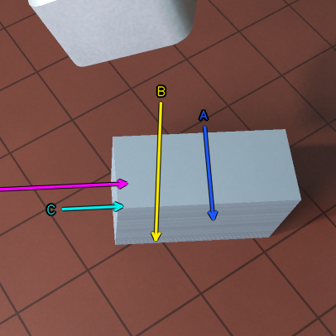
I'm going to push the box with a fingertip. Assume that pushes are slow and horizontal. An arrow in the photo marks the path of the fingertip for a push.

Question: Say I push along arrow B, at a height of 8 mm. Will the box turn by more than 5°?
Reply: Yes
